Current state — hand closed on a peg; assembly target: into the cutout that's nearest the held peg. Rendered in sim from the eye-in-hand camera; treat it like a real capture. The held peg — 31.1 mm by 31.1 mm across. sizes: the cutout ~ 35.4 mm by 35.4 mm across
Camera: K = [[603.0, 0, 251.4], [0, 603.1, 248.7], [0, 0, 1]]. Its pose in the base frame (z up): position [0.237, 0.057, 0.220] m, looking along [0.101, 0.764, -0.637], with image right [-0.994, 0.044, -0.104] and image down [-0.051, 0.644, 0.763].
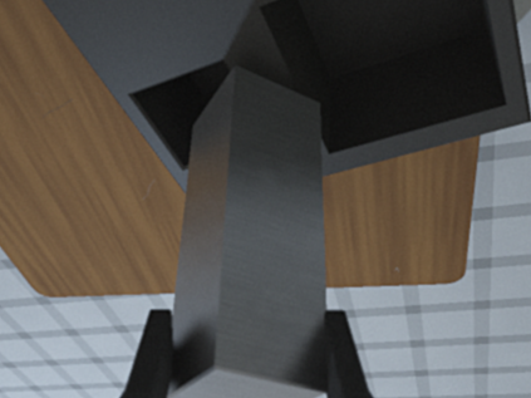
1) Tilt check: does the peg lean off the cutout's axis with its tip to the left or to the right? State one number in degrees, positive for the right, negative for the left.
-6
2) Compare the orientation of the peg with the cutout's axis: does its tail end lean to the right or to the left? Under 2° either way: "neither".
right
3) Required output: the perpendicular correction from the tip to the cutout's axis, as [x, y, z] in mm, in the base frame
[19.5, 6.3, 0.0]
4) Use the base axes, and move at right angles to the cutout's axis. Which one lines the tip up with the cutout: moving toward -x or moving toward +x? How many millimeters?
19.5 mm +x
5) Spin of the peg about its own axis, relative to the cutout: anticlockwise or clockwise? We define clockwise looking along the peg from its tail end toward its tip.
anticlockwise
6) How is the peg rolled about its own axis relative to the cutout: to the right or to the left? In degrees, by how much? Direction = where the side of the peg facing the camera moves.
35° left
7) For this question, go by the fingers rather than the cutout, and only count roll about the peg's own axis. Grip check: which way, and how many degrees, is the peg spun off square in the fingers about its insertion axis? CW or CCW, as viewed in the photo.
CW 28°
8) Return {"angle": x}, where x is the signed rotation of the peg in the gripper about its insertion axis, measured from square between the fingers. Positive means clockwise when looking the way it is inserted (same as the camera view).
{"angle": 28}
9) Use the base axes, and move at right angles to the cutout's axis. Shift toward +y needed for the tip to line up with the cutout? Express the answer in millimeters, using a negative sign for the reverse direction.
6.3
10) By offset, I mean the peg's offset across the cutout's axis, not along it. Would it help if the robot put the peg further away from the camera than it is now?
Yes
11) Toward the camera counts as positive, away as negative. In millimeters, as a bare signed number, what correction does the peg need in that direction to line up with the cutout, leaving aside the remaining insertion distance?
-10.7
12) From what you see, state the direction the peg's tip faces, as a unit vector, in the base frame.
[0.06, -0.16, -0.99]
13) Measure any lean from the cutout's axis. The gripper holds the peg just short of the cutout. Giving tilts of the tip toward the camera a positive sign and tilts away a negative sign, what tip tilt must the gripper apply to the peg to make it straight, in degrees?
-8°
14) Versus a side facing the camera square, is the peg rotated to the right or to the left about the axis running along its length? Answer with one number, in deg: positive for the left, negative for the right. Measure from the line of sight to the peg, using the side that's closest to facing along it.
-27
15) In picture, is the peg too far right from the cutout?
Yes
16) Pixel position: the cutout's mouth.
(201, 119)
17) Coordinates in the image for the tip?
(254, 113)
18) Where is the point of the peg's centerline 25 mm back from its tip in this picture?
(252, 172)
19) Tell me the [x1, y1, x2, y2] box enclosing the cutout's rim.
[131, 61, 268, 168]
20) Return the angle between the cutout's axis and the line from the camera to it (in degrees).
39
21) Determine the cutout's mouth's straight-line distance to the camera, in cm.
21.6 cm
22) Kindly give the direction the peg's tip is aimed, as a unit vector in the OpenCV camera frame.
[0.03, -0.86, 0.51]
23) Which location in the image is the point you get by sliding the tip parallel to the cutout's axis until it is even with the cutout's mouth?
(256, 106)
